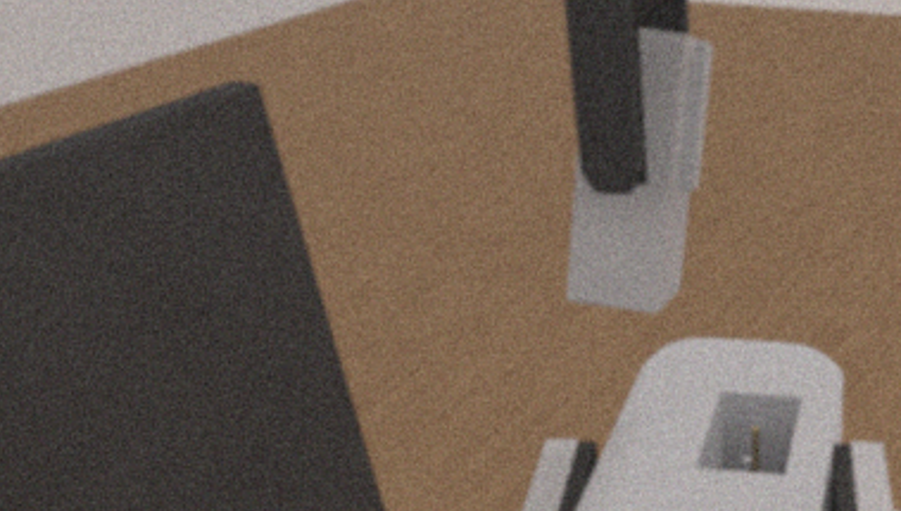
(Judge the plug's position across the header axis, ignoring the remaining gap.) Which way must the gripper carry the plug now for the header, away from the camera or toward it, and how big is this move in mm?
Toward the camera, 6.3 mm.

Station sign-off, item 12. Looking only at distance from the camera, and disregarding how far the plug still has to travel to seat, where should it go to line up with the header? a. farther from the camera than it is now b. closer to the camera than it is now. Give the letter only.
b

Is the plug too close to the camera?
No.

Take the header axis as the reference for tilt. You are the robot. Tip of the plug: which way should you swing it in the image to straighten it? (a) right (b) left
a

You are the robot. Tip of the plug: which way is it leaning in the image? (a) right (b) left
b

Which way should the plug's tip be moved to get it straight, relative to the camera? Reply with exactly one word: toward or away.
away

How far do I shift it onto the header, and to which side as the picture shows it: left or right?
11.8 mm to the right

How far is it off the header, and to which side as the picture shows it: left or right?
11.8 mm to the left
